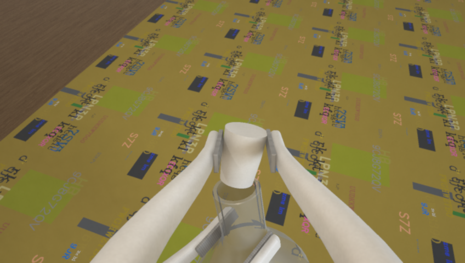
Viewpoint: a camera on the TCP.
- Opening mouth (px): [236, 187]

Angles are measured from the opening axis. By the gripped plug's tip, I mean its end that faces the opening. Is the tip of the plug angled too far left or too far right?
Too far left

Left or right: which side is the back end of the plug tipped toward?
Right
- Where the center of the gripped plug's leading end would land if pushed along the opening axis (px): [237, 184]

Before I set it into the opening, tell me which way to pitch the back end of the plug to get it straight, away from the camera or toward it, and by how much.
Toward the camera by 6°

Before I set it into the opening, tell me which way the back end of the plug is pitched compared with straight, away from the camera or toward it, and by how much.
Away from the camera by 6°
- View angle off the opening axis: 53 deg

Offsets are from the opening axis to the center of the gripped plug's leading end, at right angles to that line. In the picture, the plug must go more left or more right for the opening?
More left

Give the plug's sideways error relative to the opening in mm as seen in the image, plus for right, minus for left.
+1 mm
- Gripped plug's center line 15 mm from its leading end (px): [242, 149]
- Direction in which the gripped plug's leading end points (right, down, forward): [-0.17, 0.93, 0.33]
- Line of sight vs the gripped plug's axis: 62 deg

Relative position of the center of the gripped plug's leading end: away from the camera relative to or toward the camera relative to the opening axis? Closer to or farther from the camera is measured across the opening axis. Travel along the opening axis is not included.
Away

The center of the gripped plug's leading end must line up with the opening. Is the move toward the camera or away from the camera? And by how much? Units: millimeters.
2 mm toward
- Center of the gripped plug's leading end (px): [236, 179]
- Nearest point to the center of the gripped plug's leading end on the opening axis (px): [235, 182]
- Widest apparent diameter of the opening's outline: 40 px
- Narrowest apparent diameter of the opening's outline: 24 px
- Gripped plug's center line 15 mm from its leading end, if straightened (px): [231, 151]
